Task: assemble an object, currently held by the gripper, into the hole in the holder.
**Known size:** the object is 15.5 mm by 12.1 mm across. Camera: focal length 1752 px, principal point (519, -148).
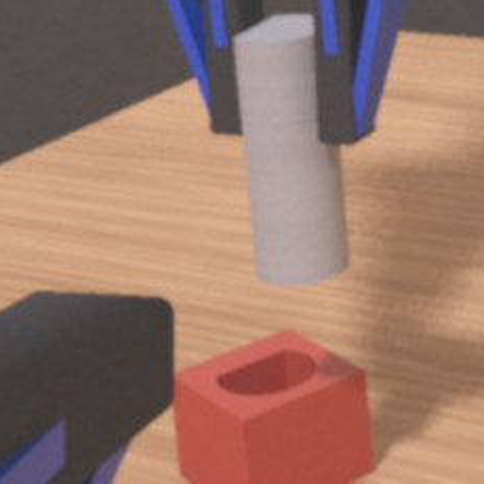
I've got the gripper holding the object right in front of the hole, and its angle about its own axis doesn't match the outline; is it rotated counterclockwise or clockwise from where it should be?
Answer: It's rotated 29° counterclockwise from where it should be.
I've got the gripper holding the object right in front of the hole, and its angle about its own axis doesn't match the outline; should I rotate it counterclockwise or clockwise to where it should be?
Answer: Rotate it 29° clockwise.
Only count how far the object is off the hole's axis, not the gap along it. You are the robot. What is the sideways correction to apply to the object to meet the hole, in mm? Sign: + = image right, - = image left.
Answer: -7.0 mm
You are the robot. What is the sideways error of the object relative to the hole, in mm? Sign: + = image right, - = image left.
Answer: +7.0 mm
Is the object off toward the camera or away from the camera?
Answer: toward the camera
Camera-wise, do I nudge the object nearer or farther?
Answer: farther
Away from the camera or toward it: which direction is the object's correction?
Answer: Away from the camera.
